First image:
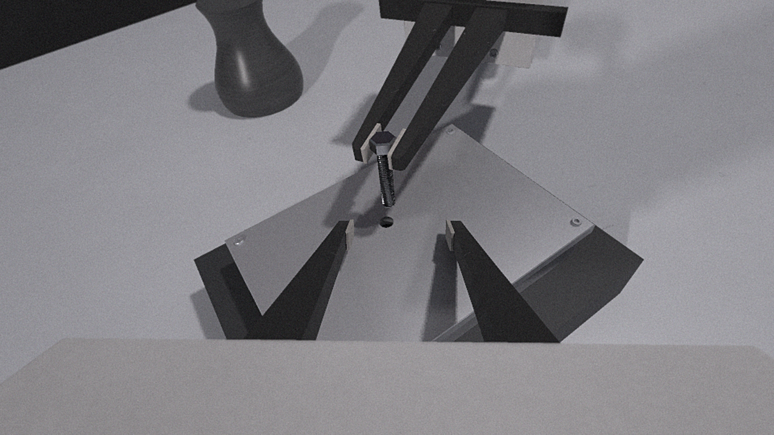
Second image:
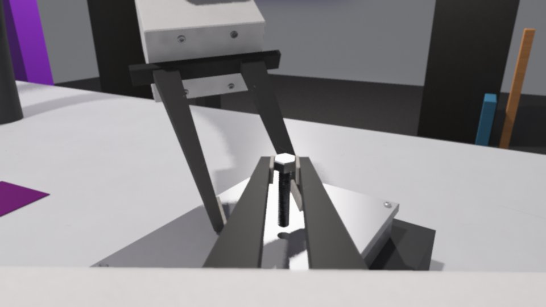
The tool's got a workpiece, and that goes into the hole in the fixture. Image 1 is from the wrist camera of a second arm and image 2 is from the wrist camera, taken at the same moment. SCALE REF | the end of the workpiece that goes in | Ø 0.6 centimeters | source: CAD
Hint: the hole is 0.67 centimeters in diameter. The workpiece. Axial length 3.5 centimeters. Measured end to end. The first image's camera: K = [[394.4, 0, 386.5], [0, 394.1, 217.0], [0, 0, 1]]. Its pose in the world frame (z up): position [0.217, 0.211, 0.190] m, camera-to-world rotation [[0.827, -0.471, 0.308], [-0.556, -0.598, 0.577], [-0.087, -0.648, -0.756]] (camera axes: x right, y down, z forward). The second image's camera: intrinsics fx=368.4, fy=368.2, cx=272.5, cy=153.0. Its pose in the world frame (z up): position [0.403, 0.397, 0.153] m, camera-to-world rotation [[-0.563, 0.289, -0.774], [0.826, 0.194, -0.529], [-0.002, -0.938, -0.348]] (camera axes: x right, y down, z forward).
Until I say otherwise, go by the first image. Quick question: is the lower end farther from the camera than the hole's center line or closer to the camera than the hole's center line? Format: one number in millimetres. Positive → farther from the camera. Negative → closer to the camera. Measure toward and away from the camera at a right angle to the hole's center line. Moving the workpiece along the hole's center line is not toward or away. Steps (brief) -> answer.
The first image: lower end at [388, 203], hole at [386, 222]
The second image: lower end at [283, 224], hole at [283, 235]
Let g be the gap along the axis, d the offset away from the first image's camera, and s the offset to the right in the first image
s ≈ 2.0 mm
In the first image it looks 8.0 mm out along the axis: 0.65 g + 0.76 d - 0.01 s = 8.0
In the second image it looks 5.0 mm out along the axis: 0.84 g - 0.47 d - 0.26 s = 5.0
Solving: g = 8.4 mm, d = 3.3 mm
Answer: +3.3

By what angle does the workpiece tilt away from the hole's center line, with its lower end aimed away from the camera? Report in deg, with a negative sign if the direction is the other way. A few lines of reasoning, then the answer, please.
Lower end at [388, 203]
30 mm back along its center line: [383, 148]
If it were straight, that would be at [382, 151]
The difference has a component of 3.5 px farther from the camera
At about 1.65 px/mm, that's 3.5 / 1.65 = 2.1 mm
Its upper end leans asin(2.1 / 30) = 4° that way, so its lower end points closer to the camera
Answer: -4

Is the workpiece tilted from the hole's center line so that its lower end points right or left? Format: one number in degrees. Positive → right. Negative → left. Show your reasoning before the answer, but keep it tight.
Lower end at [388, 203]
30 mm back along its center line: [383, 148]
If it were straight, that would be at [382, 151]
The difference has a component of 1.9 px right
At about 2.56 px/mm, that's 1.9 / 2.56 = 0.7 mm
Its upper end leans asin(0.7 / 30) = 1° that way, so its lower end points left
Answer: -1
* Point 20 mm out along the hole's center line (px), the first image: [382, 191]
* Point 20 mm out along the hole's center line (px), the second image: [283, 199]
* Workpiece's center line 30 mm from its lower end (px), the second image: [284, 168]
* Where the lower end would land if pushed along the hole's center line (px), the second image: [283, 239]
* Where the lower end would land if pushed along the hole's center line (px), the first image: [390, 216]

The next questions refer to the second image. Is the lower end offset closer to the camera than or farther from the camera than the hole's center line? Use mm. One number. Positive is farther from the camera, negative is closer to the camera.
-3.9

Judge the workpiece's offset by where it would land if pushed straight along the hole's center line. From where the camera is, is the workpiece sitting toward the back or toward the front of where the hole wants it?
front

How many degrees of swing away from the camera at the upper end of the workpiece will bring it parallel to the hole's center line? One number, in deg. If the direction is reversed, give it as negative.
+4

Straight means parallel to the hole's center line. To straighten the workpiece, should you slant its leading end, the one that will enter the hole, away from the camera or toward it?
toward
